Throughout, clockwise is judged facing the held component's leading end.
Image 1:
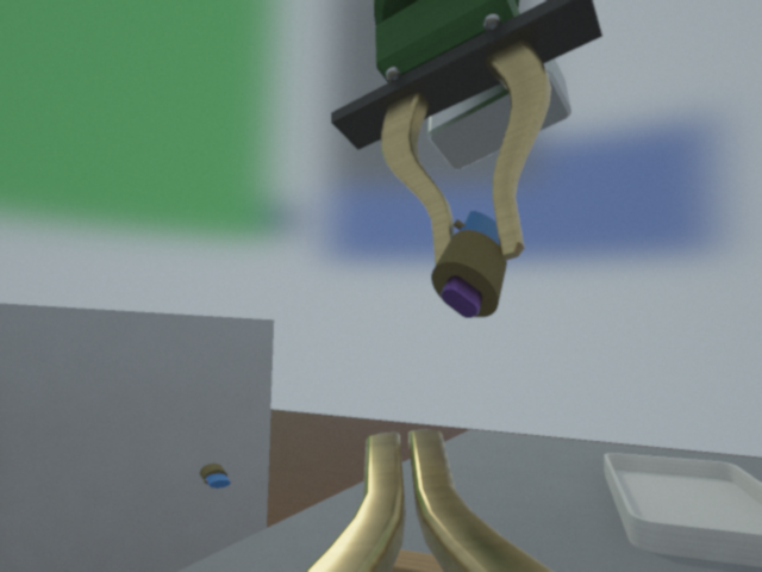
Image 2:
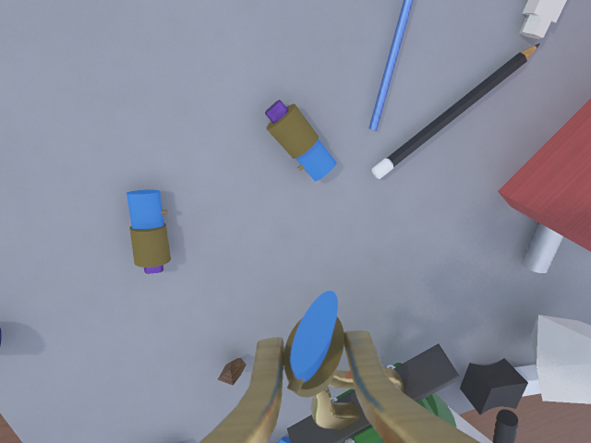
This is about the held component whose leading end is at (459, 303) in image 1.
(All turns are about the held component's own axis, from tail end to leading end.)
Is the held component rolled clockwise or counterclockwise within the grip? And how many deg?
30 deg counterclockwise

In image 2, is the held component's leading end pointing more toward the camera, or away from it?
away

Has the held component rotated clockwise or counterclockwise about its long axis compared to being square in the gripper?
counterclockwise

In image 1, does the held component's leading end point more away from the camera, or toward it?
toward
